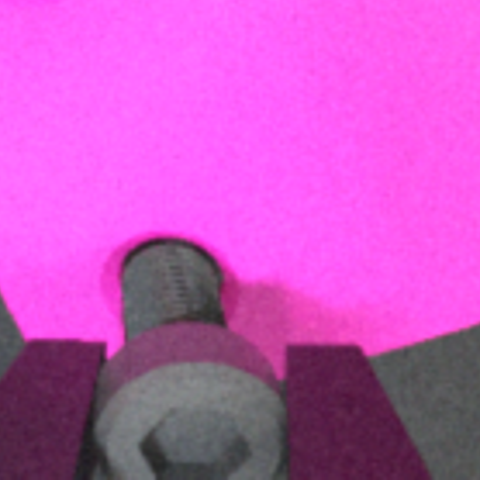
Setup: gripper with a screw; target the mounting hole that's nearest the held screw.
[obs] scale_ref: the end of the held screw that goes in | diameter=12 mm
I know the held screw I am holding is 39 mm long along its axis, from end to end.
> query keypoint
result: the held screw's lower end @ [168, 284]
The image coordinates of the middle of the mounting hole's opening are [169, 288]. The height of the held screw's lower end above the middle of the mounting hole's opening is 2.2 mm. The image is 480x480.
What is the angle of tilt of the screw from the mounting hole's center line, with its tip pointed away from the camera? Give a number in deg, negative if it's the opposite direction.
+9
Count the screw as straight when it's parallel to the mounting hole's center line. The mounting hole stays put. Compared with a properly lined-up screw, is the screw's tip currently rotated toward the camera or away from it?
The tip is rotated 9° away from the camera.
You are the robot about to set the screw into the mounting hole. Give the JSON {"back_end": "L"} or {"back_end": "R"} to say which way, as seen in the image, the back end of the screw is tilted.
{"back_end": "R"}
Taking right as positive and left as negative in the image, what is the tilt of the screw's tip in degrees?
-8°
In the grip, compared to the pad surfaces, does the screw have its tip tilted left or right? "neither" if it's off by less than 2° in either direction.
left
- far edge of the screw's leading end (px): [162, 324]
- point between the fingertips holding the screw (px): [195, 369]
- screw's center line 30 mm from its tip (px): [187, 405]
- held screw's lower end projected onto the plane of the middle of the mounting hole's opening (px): [170, 275]
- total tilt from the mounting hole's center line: 12°
